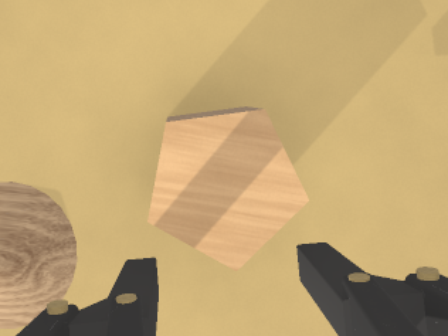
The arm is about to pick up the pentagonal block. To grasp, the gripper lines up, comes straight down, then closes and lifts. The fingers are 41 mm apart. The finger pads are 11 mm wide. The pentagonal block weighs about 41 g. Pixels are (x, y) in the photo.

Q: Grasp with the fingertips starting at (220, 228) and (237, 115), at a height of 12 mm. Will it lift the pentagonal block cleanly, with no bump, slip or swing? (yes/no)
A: no
